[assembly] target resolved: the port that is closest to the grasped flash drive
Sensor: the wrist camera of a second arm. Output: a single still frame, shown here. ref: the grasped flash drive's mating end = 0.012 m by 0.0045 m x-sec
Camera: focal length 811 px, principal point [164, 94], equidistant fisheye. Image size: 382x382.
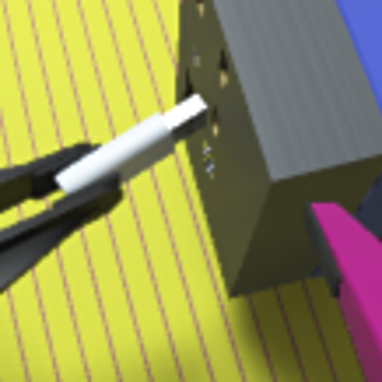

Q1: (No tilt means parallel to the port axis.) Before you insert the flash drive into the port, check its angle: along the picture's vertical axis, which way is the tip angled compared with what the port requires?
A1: Up

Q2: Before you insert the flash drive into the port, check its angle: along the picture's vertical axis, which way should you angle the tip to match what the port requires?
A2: Down

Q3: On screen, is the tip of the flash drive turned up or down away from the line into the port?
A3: up

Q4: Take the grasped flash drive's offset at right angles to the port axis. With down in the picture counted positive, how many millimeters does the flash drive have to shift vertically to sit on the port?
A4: 3.8 mm
